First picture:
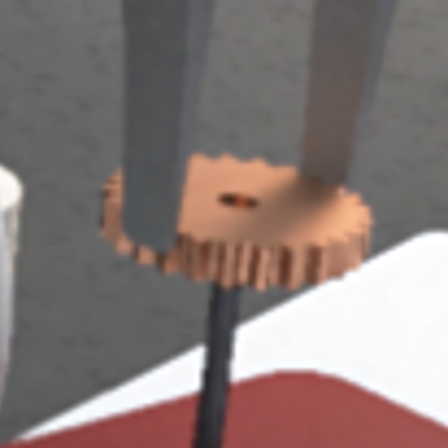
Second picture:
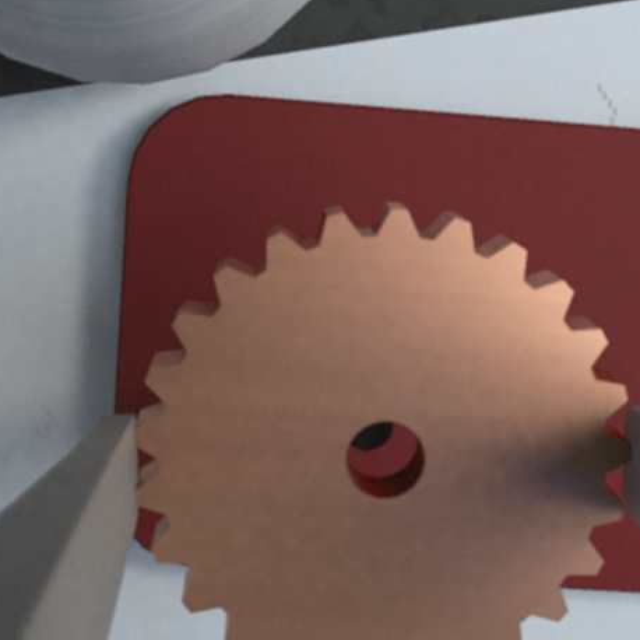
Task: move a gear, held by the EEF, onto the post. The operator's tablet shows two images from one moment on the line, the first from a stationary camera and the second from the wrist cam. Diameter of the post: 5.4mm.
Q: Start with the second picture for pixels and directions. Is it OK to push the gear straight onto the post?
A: Yes. It's lined up and straight, so slide it straight on.

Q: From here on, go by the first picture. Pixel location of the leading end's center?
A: [232, 240]

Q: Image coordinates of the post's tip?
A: [227, 284]

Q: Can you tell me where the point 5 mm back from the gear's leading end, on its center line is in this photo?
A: [236, 212]

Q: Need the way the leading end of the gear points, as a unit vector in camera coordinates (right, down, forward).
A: [-0.09, 0.93, 0.35]

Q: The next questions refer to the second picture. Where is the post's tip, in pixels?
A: [367, 424]

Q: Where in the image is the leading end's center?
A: [379, 439]

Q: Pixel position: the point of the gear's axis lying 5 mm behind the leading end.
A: [383, 453]

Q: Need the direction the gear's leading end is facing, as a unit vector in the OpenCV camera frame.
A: [-0.07, -0.16, 0.98]

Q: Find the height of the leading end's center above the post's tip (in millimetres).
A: 7.7 mm

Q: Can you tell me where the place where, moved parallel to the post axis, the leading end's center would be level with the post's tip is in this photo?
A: [372, 420]

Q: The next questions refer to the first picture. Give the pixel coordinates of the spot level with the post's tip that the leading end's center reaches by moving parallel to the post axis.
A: [227, 282]
